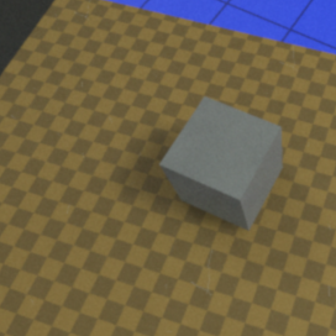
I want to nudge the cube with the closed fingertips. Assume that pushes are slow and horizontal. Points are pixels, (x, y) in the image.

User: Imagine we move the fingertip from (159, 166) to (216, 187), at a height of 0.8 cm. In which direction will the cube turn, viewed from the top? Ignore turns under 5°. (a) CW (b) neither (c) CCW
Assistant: c

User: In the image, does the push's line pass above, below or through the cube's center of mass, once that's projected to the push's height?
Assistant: Below it

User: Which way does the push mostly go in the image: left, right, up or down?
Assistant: right
